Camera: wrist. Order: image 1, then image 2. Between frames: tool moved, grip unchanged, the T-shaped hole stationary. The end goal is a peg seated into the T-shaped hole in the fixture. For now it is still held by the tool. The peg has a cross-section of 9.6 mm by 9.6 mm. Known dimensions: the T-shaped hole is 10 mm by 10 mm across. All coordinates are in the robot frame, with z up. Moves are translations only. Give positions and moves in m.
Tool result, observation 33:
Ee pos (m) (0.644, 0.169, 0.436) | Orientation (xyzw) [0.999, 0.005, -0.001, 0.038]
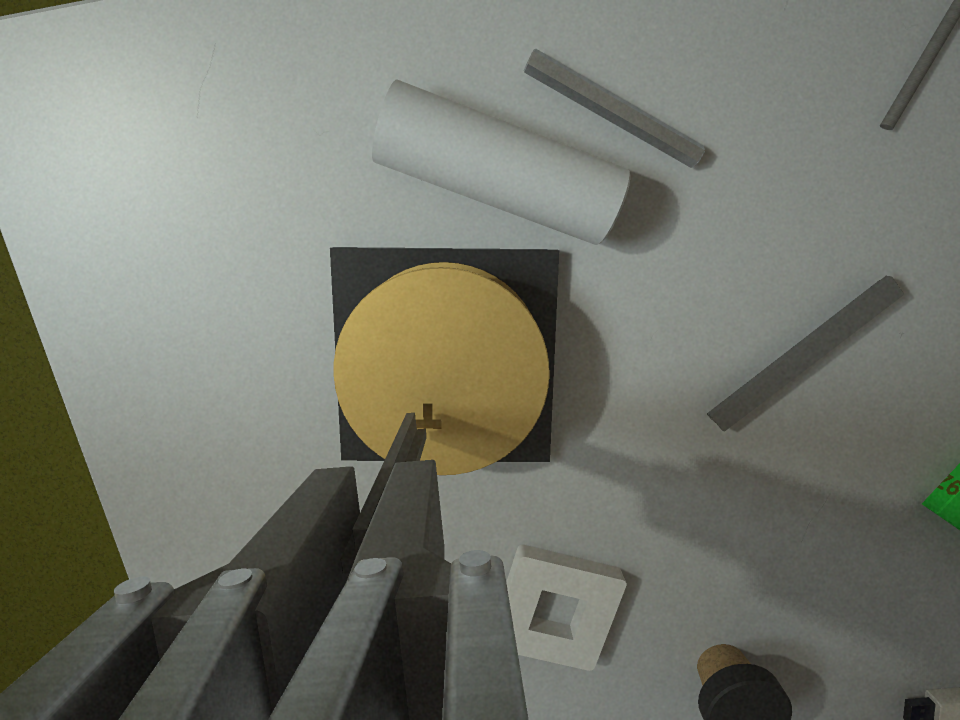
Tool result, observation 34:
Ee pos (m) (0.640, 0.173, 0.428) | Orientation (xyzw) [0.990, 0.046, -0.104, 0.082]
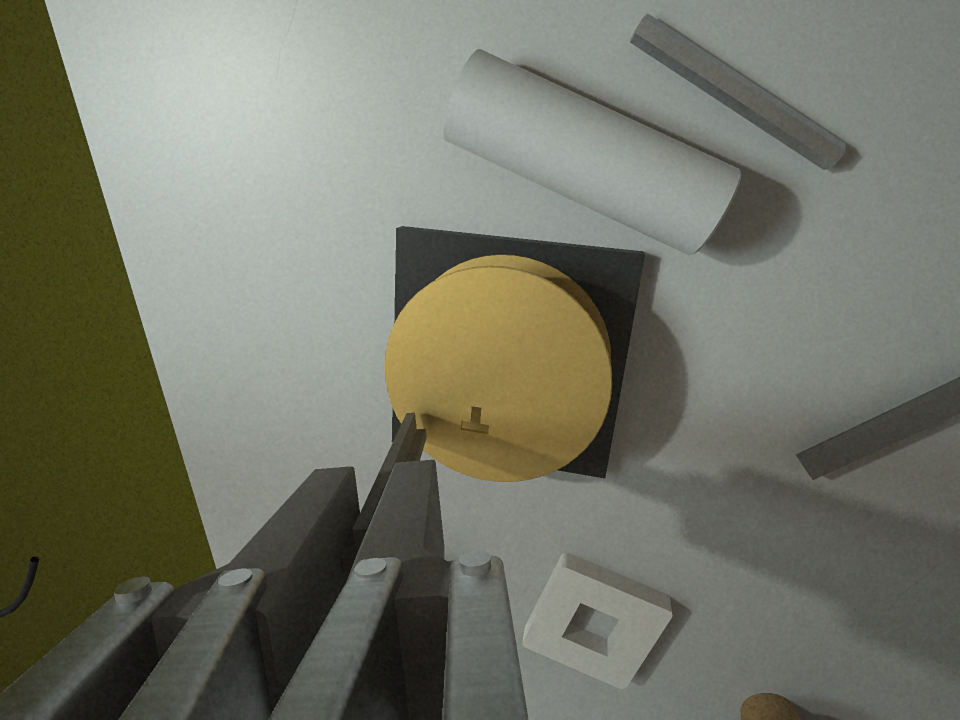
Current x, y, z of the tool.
(0.640, 0.173, 0.428)
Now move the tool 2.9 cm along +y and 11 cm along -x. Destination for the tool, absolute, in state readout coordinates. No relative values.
(0.530, 0.202, 0.428)
